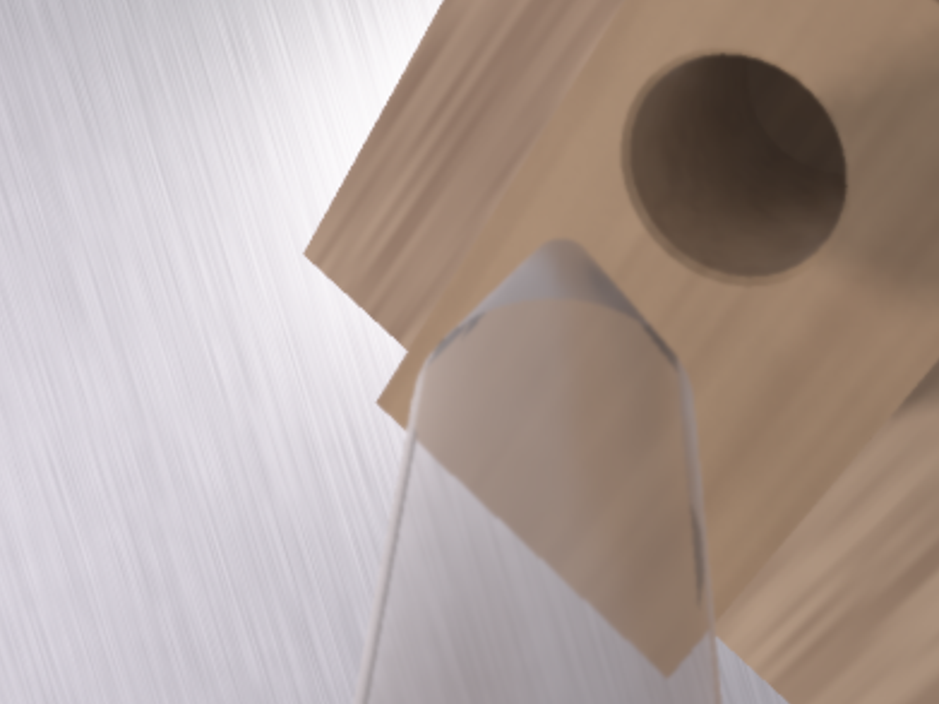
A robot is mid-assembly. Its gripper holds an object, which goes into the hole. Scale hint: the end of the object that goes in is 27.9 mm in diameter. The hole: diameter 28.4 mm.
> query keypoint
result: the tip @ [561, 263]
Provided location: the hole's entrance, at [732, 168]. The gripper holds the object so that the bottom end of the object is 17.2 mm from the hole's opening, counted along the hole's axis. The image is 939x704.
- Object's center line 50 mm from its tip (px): [543, 628]

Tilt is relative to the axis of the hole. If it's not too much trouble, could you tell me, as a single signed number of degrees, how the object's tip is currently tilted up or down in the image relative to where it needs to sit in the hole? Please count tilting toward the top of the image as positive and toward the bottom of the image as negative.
+13°
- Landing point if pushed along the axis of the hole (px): [624, 216]
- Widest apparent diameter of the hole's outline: 234 px
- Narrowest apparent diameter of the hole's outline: 205 px
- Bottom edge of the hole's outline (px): [730, 277]

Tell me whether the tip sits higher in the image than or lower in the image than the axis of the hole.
Lower

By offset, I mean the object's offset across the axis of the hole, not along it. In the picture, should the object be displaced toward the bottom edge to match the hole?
No

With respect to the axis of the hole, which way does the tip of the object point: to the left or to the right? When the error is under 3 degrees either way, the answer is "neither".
Left
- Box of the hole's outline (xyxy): [627, 55, 844, 279]
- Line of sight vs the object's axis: 35 degrees
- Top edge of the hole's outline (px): [733, 55]
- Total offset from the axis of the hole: 16.8 mm
